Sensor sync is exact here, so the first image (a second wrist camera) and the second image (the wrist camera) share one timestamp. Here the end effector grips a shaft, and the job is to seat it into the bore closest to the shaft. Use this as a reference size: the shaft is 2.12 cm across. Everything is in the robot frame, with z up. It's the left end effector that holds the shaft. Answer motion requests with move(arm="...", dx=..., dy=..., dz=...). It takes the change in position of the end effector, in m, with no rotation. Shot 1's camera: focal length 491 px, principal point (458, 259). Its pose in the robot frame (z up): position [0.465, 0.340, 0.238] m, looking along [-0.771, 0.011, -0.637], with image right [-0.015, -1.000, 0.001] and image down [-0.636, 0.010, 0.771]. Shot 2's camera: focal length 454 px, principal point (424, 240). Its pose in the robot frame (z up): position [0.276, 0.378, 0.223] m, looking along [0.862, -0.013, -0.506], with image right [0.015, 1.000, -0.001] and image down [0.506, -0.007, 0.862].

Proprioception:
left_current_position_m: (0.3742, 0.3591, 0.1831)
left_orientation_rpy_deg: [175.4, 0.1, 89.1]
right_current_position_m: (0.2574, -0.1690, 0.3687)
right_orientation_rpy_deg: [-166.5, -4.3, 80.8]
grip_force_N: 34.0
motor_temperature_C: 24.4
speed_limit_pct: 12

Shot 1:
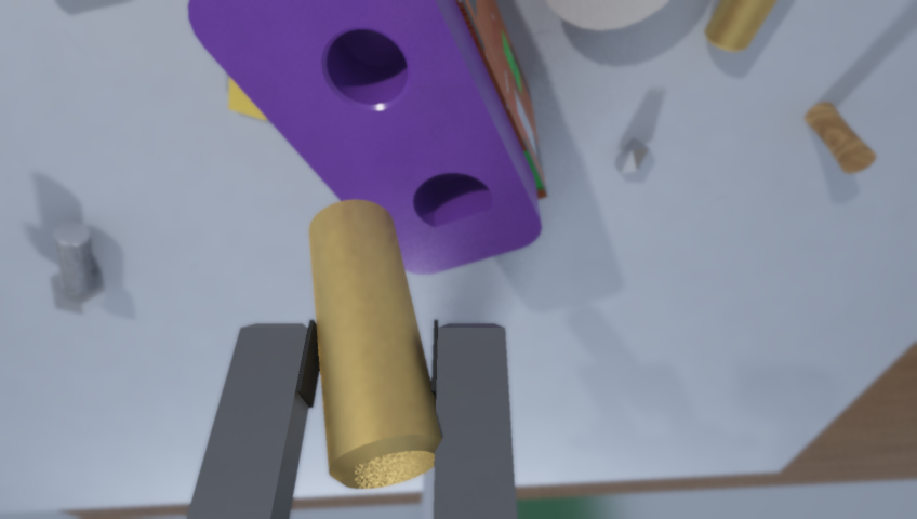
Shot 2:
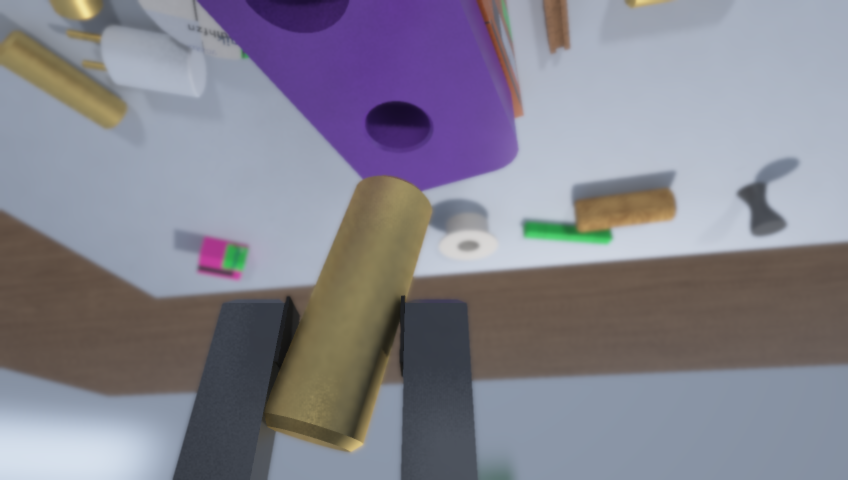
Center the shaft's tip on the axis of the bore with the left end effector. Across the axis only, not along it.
move(arm="left", dx=0.0181, dy=-0.0019, dz=0.0000)
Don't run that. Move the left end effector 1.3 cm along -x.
move(arm="left", dx=-0.0130, dy=0.0000, dz=0.0000)
